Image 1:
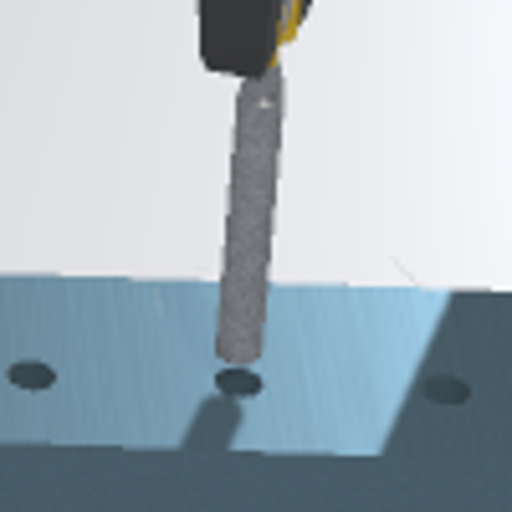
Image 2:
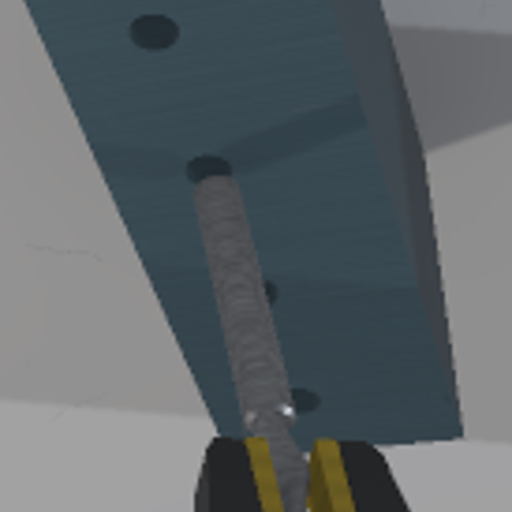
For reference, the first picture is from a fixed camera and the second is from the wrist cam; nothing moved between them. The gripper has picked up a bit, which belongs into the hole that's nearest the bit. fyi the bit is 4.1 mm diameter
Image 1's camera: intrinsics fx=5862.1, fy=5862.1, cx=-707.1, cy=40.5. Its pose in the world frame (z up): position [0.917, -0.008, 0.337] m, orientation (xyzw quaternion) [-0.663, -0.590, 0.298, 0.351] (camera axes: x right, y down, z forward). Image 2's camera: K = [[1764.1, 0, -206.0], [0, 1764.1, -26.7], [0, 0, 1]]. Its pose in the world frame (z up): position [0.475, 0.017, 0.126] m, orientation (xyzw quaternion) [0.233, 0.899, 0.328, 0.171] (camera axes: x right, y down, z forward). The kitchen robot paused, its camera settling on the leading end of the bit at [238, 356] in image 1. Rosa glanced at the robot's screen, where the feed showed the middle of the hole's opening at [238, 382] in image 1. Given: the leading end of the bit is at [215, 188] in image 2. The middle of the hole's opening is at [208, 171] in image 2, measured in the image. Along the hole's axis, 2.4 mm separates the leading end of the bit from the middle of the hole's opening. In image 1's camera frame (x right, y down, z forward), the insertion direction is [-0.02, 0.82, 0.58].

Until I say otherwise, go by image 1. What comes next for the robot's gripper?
Tilt the bit's tail end 3° to the right and 9° nearer to the camera, pivoting on its leading end. Move the bit 0.6 mm nearer to the camera. Then push it straight in.
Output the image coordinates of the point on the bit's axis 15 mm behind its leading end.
[251, 206]
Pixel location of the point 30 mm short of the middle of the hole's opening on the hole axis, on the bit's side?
[277, 108]
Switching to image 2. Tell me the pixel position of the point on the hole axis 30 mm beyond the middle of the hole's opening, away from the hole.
[214, 452]
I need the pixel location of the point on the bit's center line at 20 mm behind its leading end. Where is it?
[256, 362]
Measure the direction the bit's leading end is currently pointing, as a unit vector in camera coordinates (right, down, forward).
[0.02, -0.62, 0.79]
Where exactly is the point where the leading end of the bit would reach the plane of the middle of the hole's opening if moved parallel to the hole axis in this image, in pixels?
[214, 168]
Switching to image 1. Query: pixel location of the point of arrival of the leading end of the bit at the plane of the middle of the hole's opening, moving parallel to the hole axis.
[235, 378]
